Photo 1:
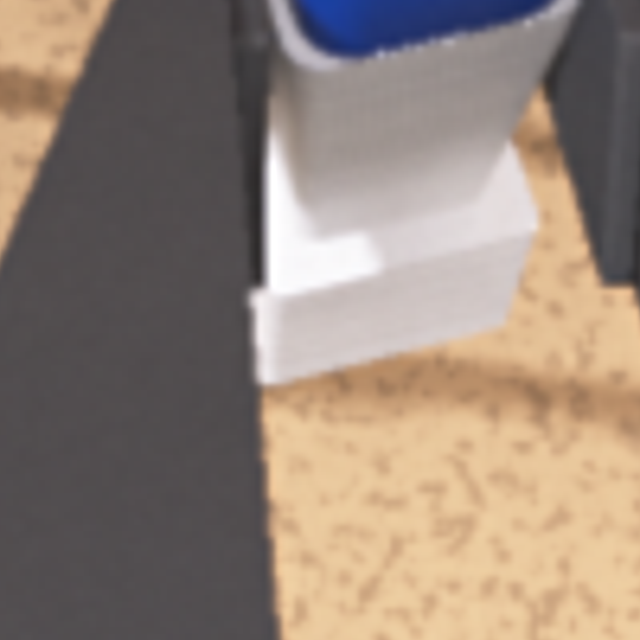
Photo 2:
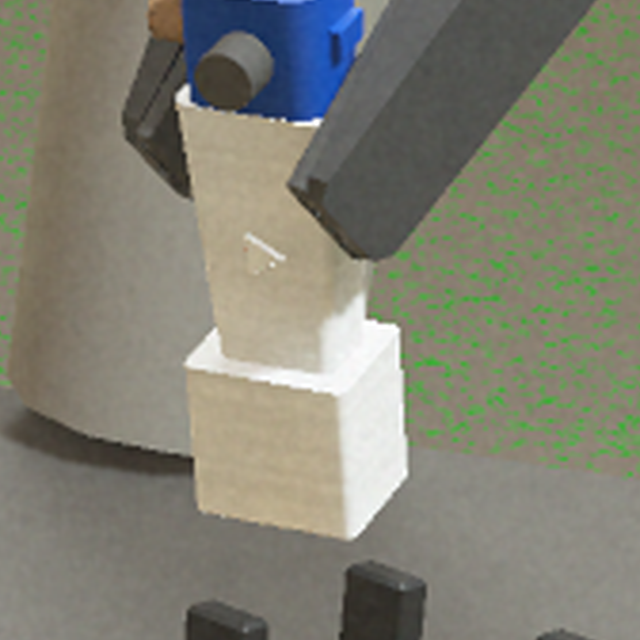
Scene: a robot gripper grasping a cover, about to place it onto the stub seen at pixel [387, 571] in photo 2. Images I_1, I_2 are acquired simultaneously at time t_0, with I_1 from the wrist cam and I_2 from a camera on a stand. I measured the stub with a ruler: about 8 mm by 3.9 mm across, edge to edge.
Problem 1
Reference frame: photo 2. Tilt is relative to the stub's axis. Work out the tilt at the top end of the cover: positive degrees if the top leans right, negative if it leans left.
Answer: -7.8°
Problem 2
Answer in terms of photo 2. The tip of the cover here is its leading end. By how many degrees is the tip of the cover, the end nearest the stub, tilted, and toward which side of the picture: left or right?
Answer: 7.8° to the right
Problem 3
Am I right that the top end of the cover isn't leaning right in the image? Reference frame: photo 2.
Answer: Yes
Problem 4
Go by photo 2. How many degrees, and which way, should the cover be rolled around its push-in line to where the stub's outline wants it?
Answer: 18.5° clockwise.
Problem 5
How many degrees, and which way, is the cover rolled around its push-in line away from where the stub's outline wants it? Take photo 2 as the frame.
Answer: 18.5° counterclockwise.
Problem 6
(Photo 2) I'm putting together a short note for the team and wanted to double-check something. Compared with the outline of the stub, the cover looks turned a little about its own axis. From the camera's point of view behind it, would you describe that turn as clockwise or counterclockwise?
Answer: Counterclockwise
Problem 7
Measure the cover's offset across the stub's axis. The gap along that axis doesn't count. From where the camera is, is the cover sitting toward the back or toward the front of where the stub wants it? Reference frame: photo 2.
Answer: back
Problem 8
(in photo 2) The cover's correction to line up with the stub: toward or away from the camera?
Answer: Toward
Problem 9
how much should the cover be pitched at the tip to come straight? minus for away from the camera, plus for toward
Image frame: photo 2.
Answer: +15.5°
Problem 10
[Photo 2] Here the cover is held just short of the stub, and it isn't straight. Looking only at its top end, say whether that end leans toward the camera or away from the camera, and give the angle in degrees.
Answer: Toward the camera, 15.5°
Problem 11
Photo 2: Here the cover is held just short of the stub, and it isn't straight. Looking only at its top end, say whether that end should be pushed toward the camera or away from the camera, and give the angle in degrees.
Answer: Away from the camera, 15.5°
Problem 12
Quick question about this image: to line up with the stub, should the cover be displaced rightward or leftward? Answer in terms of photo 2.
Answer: It should be displaced rightward.
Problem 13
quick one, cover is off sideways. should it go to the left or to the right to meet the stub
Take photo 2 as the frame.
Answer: to the right
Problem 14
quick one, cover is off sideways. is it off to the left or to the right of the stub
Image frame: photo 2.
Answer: to the left
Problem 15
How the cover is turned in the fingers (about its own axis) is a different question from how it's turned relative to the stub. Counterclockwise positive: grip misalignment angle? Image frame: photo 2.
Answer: +14.3°
